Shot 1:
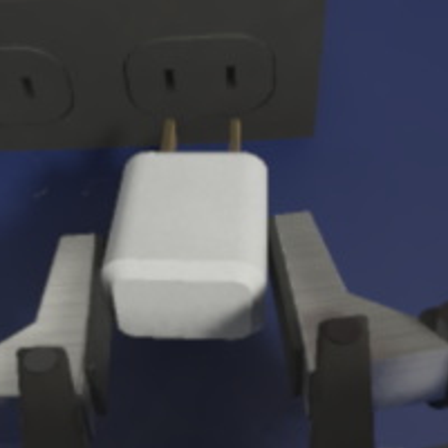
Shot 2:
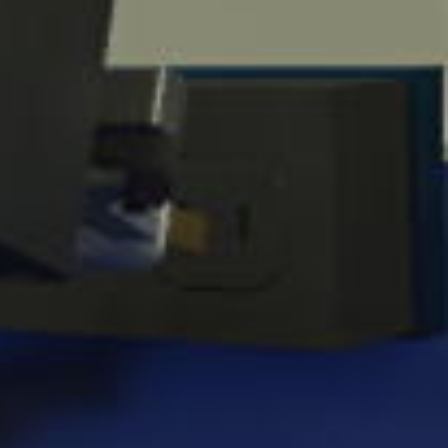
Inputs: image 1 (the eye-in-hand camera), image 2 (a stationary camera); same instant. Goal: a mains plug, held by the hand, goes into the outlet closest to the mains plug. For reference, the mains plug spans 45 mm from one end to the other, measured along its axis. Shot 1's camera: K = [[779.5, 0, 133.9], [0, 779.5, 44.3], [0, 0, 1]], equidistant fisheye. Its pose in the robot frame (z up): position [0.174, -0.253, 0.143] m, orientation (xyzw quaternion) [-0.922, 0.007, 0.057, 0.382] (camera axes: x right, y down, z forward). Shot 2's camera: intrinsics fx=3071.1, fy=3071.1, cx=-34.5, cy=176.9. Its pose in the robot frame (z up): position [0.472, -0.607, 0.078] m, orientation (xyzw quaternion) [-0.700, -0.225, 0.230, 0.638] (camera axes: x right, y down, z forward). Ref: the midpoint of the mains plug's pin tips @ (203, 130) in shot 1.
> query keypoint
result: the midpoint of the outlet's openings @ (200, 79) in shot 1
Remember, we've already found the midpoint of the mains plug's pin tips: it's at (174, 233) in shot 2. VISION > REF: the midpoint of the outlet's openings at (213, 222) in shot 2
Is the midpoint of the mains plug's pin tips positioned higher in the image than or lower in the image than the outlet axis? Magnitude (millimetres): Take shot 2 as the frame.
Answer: lower, 0.7 mm
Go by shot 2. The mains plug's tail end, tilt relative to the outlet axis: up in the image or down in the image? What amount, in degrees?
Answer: up, 15°
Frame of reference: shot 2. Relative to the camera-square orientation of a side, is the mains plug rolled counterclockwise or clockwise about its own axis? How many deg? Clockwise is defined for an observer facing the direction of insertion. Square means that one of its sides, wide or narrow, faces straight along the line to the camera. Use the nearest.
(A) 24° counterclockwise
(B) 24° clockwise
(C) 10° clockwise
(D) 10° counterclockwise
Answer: D
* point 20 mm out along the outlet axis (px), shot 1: (202, 156)
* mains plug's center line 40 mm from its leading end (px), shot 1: (186, 283)
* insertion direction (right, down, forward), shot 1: [0.03, -0.71, 0.71]
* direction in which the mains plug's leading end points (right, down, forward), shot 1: [0.14, -0.51, 0.85]
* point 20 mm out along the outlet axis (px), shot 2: (151, 233)
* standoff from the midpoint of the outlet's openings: 13.1 mm
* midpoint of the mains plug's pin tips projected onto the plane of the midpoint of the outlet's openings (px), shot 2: (215, 226)
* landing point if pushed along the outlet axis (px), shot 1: (201, 81)
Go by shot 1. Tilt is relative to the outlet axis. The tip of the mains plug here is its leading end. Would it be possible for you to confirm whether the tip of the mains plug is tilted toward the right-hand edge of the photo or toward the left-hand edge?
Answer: It is tilted toward the right-hand edge.
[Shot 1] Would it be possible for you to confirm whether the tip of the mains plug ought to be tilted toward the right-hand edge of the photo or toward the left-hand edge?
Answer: It ought to be tilted toward the left-hand edge.
